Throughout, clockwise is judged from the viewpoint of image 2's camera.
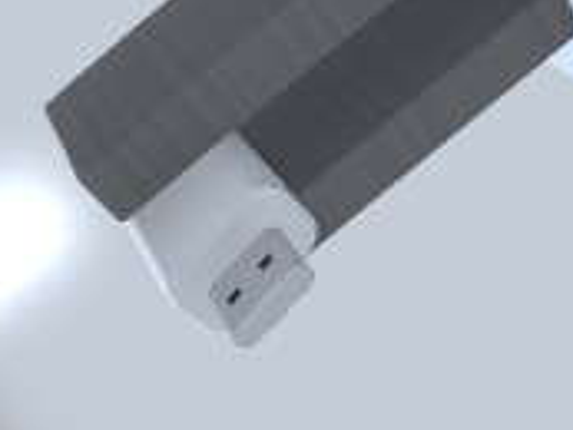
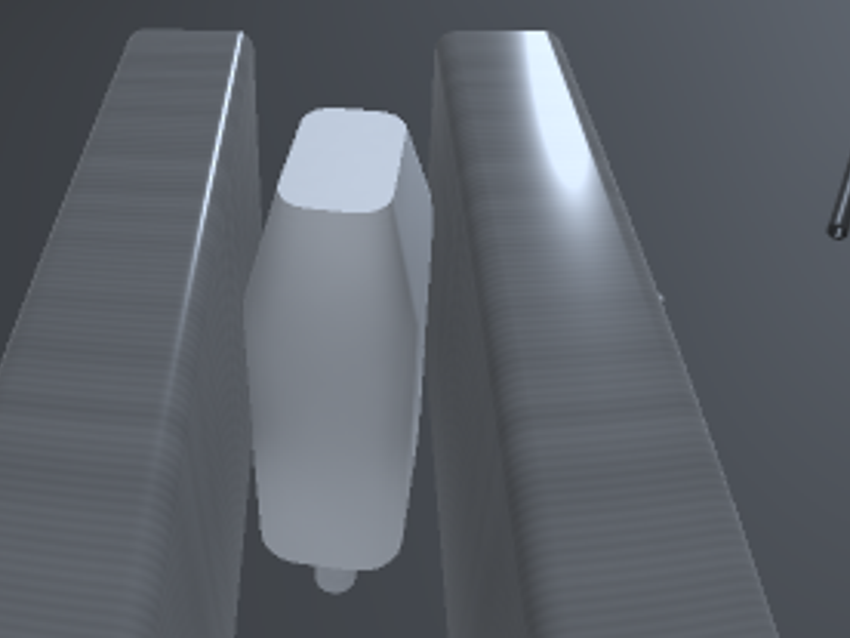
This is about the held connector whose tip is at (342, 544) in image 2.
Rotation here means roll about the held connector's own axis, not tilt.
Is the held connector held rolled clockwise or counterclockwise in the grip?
clockwise
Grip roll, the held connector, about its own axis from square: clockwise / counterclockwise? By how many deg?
9° clockwise
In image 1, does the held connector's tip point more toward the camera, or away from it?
toward
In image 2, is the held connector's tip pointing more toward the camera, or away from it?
away
